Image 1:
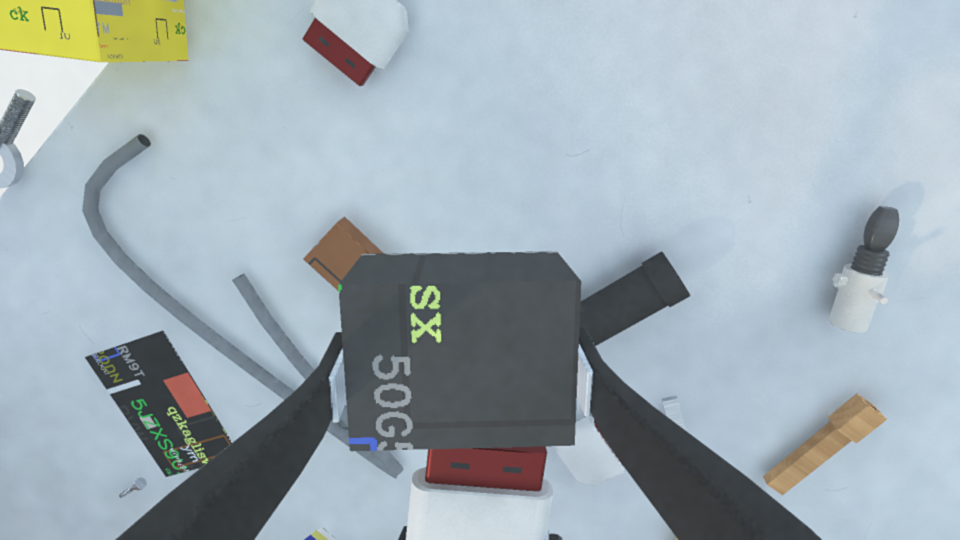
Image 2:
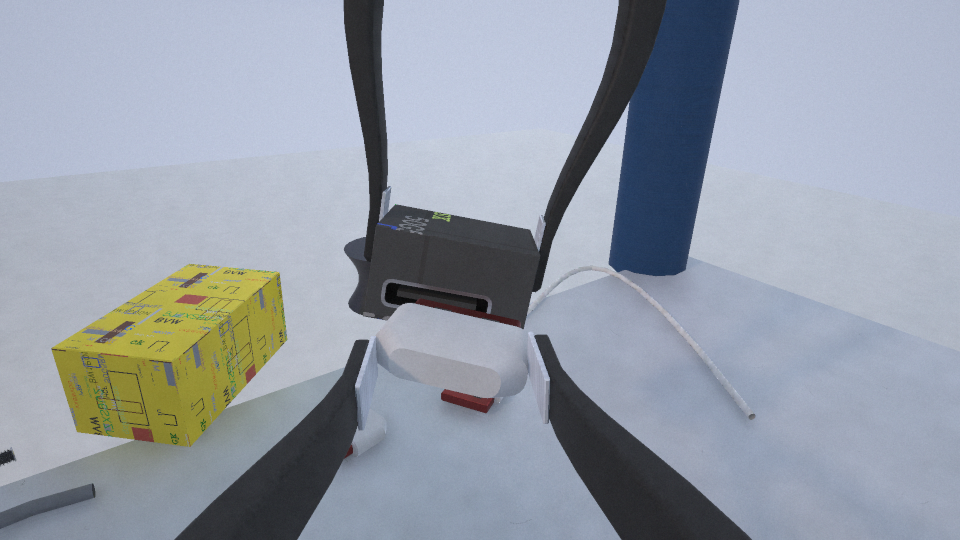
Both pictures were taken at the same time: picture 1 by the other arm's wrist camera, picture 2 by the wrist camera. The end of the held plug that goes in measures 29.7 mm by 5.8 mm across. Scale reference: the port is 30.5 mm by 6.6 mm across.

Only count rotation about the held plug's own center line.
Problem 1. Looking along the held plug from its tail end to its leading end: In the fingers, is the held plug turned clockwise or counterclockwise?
Clockwise
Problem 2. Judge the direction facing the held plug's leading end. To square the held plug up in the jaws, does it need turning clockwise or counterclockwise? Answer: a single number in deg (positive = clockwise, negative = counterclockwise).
11
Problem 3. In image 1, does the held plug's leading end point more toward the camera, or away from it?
Toward
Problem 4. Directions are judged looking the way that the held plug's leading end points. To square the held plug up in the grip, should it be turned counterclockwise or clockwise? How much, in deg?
11 deg counterclockwise
